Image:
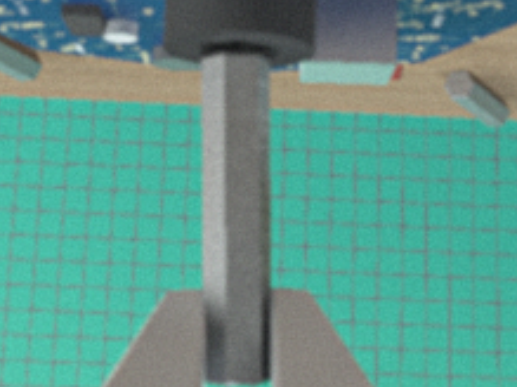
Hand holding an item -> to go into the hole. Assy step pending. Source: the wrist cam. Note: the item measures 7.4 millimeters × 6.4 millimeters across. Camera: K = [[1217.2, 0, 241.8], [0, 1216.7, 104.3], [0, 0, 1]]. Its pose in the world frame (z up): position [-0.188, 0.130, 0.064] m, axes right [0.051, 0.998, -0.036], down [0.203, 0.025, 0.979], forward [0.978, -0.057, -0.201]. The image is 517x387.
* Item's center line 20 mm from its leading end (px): (237, 242)
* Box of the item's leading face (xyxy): [208, 51, 263, 61]
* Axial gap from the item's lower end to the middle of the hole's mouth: 0.4 mm
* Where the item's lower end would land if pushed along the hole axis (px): (236, 53)
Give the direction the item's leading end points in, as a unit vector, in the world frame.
[-0.07, -0.04, -1.00]
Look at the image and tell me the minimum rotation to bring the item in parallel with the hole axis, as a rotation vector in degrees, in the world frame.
[2, -4, 0]
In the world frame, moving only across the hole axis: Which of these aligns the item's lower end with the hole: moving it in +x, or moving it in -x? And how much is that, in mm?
0.9 mm -x
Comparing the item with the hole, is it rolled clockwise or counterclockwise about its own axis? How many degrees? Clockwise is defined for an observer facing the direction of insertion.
19.5 degrees counterclockwise
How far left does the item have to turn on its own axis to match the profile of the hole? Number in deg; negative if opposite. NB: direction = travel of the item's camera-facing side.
-19.5
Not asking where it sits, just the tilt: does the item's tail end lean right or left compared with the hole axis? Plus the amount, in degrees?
2.5 degrees right
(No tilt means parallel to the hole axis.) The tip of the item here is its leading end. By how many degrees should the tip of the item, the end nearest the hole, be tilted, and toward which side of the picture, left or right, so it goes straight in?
2.5° to the right
